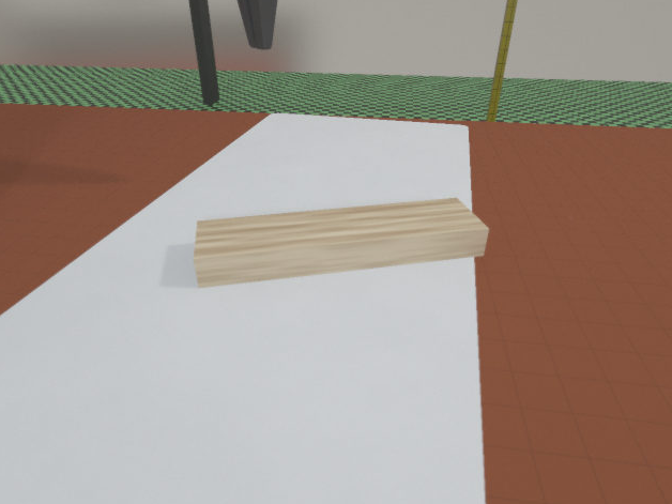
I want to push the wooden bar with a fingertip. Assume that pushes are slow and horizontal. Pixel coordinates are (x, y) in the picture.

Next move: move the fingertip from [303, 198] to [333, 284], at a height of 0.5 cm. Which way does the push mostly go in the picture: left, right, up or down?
down

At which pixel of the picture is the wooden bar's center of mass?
[340, 238]

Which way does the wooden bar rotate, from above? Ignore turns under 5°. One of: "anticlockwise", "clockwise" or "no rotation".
anticlockwise
